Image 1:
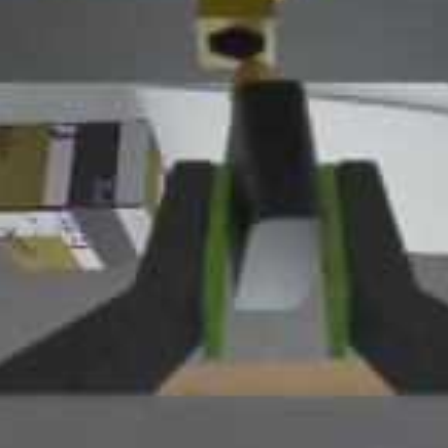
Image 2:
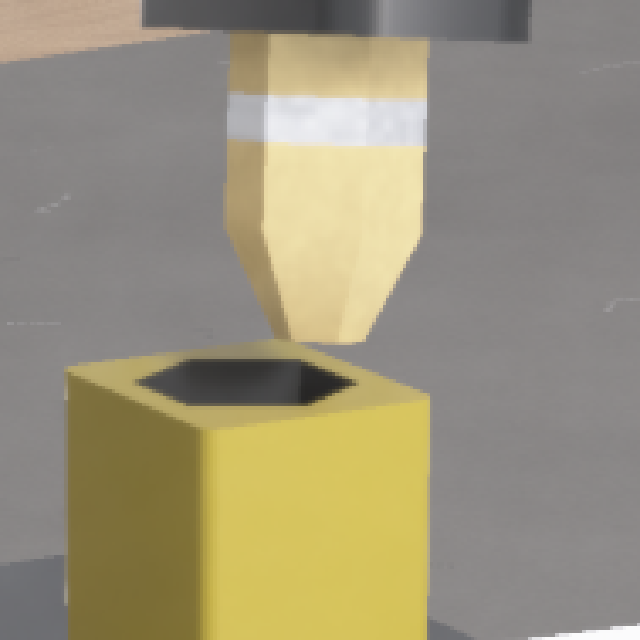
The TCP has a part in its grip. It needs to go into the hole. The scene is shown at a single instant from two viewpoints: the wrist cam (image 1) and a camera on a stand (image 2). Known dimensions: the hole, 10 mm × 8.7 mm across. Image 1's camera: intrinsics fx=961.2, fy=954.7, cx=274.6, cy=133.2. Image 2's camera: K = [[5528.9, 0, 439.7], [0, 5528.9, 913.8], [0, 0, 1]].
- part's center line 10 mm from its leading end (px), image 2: (326, 109)
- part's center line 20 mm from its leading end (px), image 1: (266, 172)
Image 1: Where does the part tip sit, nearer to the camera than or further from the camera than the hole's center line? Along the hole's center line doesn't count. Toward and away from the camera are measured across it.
further
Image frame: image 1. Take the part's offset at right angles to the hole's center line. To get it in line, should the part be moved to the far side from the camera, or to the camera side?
To the camera side, 2 mm.
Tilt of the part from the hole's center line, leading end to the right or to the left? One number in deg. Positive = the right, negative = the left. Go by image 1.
-6
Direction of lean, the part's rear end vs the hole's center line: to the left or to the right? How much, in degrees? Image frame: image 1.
6° right
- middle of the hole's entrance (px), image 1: (236, 43)
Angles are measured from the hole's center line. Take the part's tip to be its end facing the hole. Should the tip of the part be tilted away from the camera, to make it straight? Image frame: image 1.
No
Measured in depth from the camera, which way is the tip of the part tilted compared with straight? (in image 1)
Away from the camera
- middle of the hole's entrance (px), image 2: (246, 382)
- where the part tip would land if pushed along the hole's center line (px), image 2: (318, 388)
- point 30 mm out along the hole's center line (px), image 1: (232, 227)
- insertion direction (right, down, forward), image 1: [0.00, -0.88, 0.48]
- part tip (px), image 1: (252, 64)
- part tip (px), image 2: (319, 340)
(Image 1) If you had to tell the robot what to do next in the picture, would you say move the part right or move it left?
I'd say move it left.
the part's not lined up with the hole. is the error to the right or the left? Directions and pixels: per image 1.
to the right
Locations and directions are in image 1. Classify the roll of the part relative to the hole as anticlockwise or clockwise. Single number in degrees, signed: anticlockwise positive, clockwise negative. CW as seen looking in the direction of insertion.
-8
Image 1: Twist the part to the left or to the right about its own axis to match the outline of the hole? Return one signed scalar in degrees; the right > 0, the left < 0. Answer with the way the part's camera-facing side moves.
-8
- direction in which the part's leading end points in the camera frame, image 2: [-0.04, 0.99, 0.16]
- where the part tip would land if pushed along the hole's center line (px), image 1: (252, 52)
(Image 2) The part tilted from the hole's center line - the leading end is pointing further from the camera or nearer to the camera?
nearer
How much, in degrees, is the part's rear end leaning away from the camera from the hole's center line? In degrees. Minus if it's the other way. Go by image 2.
10
